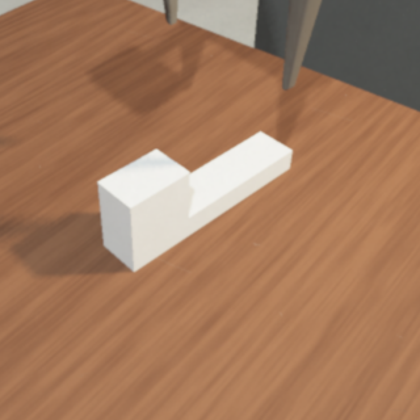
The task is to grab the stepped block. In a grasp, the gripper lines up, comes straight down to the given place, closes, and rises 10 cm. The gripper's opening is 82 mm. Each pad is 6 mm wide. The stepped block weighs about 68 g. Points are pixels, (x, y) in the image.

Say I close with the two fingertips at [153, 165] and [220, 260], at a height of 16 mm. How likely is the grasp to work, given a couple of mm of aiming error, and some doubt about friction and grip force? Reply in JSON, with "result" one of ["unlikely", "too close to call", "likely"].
{"result": "unlikely"}
